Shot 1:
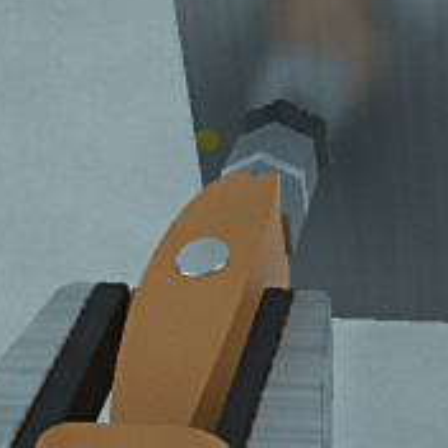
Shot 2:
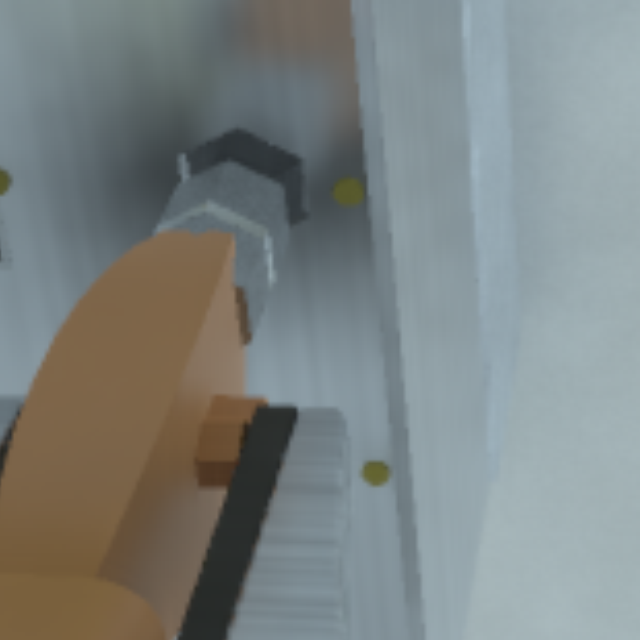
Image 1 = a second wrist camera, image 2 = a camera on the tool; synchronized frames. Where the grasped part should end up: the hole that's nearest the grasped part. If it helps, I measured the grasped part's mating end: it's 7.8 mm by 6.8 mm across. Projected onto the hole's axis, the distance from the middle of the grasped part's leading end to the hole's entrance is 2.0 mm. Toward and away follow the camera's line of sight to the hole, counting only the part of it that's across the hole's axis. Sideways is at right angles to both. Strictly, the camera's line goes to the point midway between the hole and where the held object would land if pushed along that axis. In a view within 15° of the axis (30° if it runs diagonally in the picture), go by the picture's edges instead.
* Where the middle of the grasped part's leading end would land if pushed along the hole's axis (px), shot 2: [243, 186]
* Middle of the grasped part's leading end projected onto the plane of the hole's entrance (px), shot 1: [284, 140]
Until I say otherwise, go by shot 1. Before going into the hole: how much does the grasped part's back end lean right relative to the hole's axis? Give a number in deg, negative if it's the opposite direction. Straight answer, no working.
0.0
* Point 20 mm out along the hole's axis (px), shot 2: [145, 423]
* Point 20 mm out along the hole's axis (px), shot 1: [218, 313]
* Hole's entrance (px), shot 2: [243, 186]
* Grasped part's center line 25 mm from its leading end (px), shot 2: [101, 530]
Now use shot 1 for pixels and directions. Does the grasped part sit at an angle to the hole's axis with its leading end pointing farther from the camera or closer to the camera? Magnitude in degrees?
0.0 deg
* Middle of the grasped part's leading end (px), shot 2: [235, 207]
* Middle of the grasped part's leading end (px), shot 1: [278, 155]
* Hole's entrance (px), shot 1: [284, 140]
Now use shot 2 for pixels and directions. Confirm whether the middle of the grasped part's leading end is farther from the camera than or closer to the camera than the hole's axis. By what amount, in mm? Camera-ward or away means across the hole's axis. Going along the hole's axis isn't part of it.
0 mm
